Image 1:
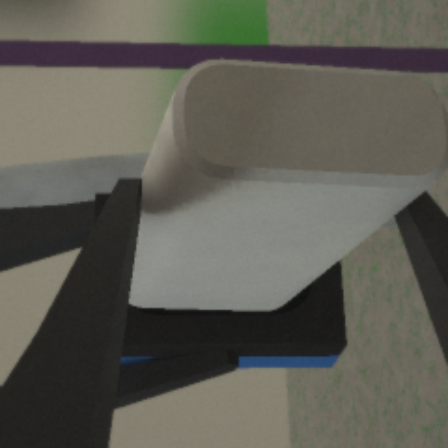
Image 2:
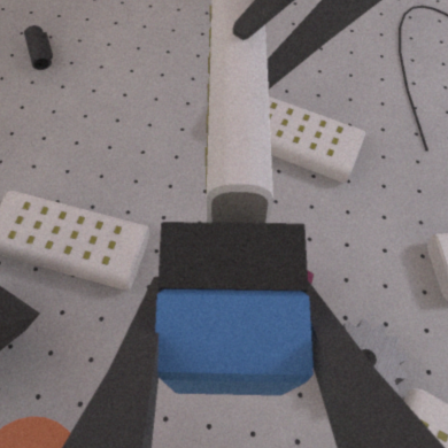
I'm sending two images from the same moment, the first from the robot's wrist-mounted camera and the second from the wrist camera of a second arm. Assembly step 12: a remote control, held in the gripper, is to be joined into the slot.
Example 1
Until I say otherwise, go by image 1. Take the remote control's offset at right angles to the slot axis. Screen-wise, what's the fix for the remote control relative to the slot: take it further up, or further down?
Take it further up on the screen.

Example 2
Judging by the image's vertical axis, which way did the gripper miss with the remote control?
Down

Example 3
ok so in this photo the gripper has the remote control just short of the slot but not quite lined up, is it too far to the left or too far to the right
too far to the left

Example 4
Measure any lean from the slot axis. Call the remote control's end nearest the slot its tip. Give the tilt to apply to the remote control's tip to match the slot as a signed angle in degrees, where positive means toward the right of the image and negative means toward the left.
+11°

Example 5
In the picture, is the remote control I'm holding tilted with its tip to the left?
Yes

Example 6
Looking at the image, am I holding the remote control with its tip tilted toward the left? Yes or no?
Yes
